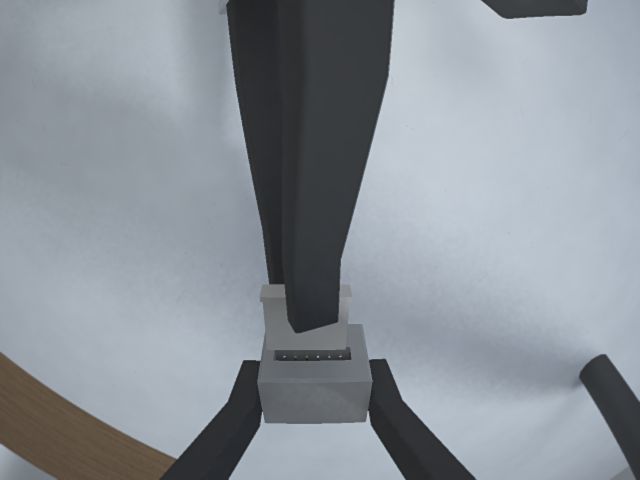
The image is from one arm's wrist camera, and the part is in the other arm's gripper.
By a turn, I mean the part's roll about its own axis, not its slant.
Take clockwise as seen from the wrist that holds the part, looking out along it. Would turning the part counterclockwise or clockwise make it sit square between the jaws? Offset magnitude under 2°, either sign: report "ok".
Counterclockwise
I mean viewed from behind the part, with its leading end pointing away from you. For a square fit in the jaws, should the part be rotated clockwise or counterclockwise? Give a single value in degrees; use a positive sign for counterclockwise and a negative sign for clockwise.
21
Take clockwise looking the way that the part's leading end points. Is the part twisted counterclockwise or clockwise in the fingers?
Clockwise
